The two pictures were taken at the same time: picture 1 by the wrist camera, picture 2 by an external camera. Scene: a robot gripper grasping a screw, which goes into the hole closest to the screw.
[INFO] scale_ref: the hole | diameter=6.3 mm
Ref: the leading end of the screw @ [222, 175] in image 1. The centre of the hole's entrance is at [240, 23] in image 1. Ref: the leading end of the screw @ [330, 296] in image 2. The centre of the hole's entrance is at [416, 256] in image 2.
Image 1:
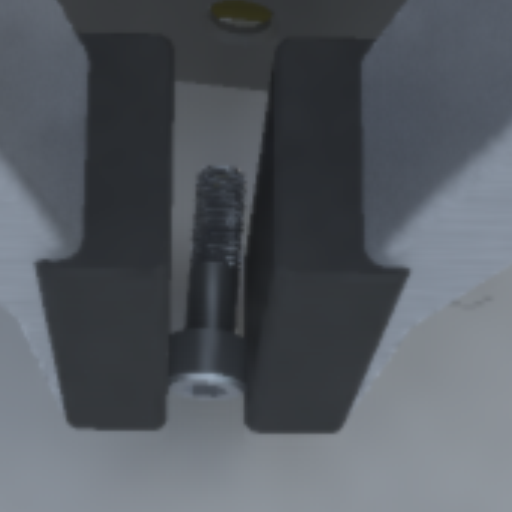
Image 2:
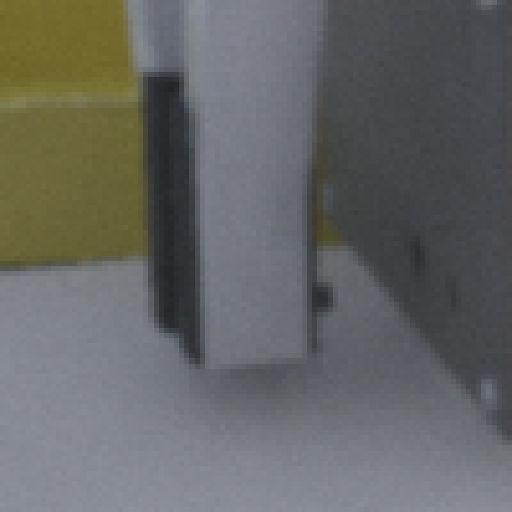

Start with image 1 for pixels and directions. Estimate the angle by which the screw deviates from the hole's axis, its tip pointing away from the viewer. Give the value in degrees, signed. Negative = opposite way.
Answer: -2
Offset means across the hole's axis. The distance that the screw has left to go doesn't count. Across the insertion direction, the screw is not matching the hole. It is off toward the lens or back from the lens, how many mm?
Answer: Back from the lens, 5.3 mm.
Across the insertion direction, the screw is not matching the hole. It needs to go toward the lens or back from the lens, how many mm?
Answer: Toward the lens, 5.3 mm.
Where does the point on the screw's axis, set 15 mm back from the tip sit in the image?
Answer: [210, 321]
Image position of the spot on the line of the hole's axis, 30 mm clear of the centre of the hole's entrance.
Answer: [205, 315]
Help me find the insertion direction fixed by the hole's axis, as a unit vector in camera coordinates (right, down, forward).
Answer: [0.11, -0.96, 0.24]
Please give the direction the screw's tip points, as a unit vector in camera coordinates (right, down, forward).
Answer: [0.08, -0.97, 0.21]
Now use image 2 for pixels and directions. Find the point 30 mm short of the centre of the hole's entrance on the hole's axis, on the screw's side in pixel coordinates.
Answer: [220, 270]
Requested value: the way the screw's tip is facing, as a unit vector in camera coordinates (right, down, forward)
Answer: [0.97, -0.13, 0.23]
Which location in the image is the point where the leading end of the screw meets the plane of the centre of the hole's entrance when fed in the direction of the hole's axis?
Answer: [417, 290]
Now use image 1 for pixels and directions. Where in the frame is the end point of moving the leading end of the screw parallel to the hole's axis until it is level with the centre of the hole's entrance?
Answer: [236, 53]
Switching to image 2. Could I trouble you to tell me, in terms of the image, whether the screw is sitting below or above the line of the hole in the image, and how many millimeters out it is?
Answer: Below, 5.1 mm
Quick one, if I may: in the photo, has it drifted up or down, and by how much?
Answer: Down, 5.1 mm
